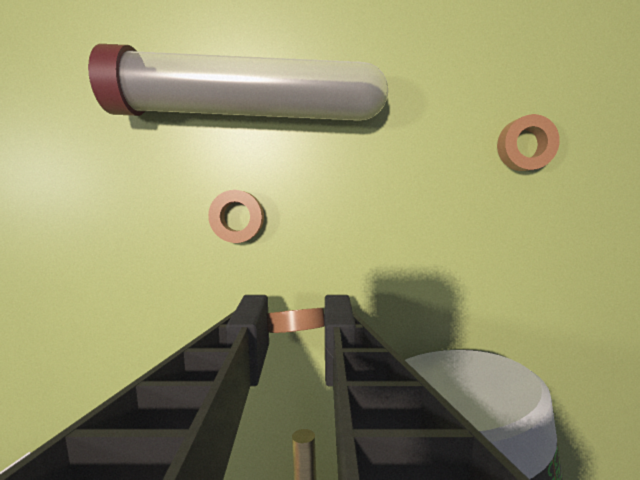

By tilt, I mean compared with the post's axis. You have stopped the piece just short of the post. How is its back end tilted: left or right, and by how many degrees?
Left, 3°
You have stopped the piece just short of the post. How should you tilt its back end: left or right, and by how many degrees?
Right, 3°
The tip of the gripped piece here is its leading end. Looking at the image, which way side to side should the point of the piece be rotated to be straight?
Left
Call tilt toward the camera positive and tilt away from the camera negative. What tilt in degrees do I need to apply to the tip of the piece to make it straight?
-15°
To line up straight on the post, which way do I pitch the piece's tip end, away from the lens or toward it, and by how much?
Away from the lens, 15°
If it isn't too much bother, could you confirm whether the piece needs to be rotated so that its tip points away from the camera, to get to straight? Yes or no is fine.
Yes
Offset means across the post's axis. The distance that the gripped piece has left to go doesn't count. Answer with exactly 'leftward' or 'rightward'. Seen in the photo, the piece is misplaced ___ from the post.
leftward
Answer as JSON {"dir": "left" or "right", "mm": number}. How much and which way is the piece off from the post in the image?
{"dir": "left", "mm": 0.7}
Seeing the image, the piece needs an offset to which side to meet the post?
The right
